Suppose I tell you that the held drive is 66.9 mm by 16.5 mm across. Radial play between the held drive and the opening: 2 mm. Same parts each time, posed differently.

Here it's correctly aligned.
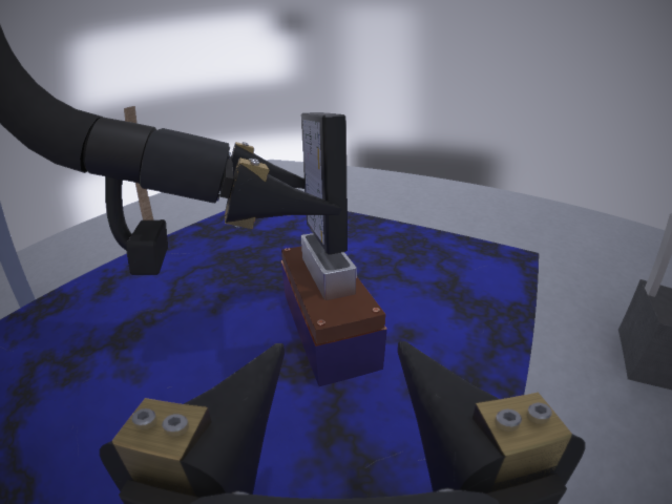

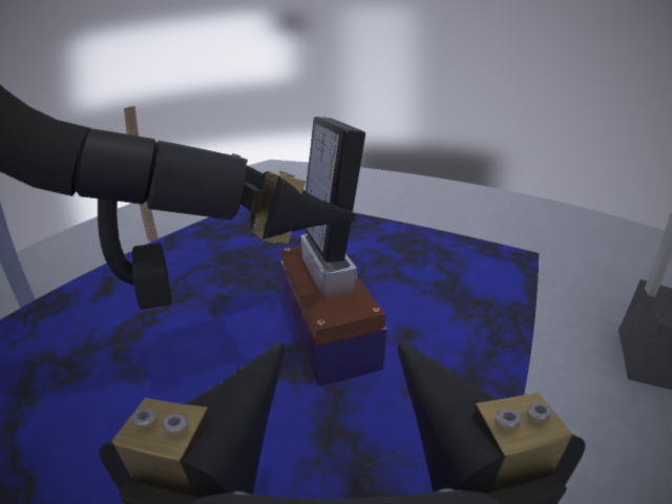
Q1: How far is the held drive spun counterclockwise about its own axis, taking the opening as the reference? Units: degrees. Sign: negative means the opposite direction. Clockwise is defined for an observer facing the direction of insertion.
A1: 3
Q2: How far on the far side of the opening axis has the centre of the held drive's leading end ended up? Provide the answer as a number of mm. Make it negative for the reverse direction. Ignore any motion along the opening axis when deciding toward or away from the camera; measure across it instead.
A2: 3.5
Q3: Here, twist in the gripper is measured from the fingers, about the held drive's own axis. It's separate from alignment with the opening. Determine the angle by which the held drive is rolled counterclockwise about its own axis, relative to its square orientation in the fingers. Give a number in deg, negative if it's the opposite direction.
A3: -11
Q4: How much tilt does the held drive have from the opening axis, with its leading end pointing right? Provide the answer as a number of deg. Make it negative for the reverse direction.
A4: -9
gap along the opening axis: 5.6 mm

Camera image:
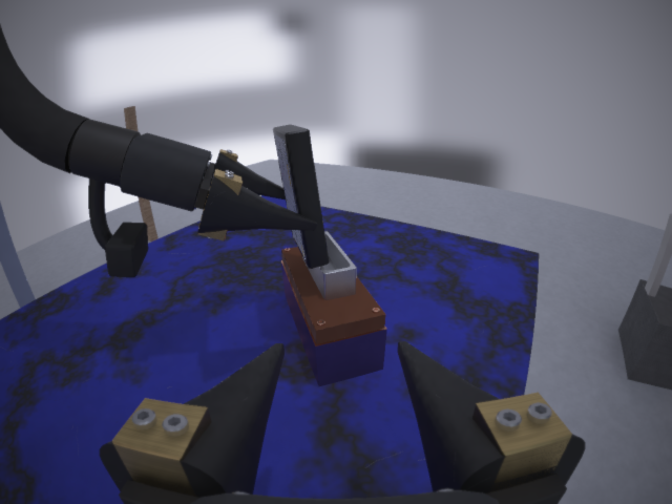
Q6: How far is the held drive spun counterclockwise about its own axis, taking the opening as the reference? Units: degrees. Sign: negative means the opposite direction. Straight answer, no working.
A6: -1
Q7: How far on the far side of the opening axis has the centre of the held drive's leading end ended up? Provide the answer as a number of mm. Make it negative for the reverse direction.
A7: -3.2
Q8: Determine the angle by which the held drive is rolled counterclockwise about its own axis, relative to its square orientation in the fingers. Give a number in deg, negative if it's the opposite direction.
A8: 0
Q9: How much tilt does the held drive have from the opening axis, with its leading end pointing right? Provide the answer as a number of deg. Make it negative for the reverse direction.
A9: 6
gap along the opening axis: 2.8 mm

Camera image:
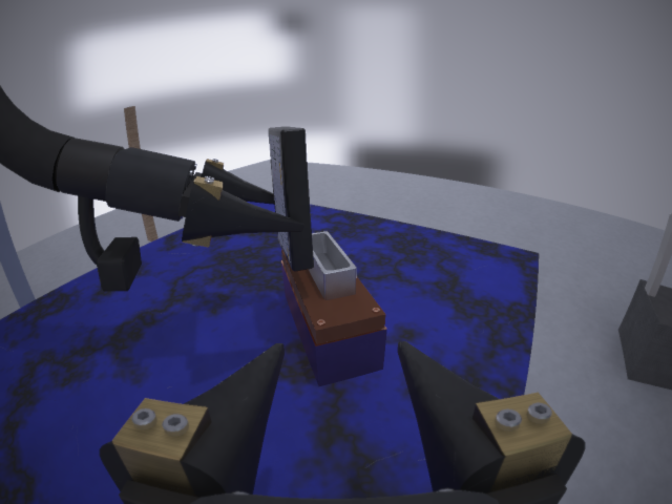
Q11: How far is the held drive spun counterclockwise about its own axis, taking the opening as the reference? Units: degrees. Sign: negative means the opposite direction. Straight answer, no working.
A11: 1
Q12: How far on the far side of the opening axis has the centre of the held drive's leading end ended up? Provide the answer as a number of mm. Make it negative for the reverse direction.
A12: -8.2
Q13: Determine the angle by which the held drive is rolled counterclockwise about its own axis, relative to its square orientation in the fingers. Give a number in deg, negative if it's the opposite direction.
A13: 1
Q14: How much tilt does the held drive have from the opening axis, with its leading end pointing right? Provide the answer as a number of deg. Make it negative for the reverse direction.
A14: 1
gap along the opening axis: 2.7 mm

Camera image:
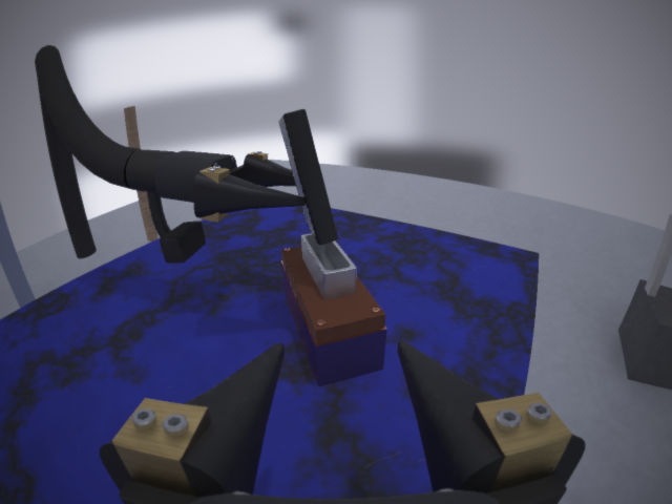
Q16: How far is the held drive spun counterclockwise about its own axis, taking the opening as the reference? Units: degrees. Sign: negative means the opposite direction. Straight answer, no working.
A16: -5
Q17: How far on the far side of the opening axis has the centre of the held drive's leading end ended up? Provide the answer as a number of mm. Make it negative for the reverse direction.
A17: 7.4
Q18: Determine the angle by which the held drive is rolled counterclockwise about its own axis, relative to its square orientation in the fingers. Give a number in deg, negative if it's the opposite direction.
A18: 21
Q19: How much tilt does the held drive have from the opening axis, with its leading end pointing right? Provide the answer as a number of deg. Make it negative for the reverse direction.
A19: 12
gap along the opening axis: 13.6 mm

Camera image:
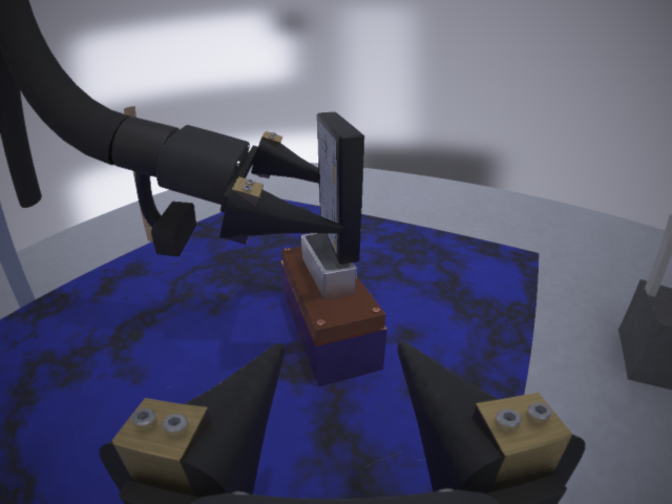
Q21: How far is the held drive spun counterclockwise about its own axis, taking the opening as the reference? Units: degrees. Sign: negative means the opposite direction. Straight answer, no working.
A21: -3
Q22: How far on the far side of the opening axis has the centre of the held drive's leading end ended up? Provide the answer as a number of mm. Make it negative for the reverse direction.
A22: 2.4
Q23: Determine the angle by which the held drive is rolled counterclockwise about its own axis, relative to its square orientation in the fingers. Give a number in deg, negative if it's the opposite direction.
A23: 14
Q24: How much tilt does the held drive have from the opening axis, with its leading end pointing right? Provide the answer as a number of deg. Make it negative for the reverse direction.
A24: -1
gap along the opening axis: 7.8 mm

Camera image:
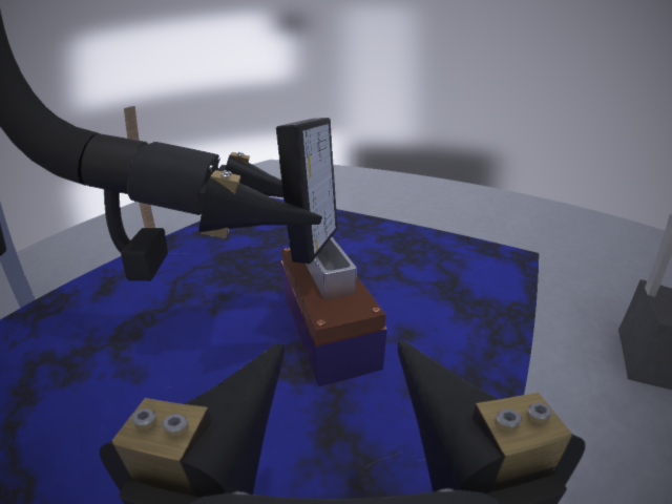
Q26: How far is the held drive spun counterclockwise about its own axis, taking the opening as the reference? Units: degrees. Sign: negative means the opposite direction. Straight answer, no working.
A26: -36
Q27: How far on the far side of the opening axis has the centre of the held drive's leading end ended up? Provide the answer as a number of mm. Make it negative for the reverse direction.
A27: -3.9
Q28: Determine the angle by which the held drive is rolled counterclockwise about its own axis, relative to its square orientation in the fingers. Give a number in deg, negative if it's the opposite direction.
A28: -28
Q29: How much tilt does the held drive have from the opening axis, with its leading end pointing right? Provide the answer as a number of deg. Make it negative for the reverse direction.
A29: 2
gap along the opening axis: 6.8 mm

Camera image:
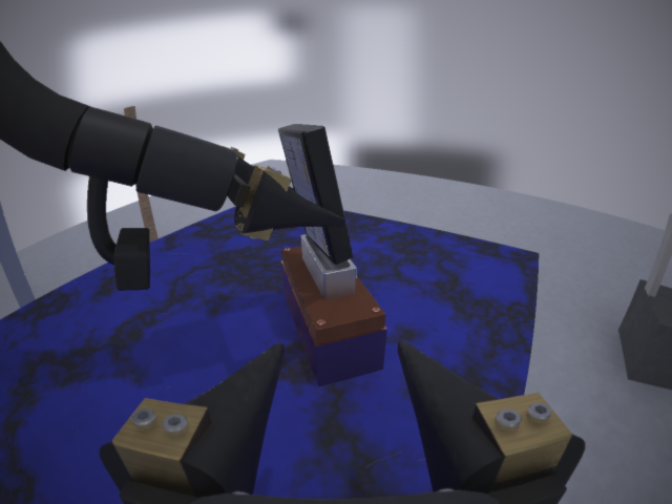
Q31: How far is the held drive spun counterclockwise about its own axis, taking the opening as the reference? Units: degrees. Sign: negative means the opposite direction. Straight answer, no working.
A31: 5
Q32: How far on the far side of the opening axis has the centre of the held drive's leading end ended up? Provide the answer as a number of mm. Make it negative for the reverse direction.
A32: -2.5
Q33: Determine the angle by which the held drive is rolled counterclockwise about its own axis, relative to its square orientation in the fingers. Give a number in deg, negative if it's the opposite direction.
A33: -5
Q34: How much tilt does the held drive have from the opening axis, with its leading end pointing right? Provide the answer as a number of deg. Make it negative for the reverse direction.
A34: 11
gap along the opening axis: 4.6 mm
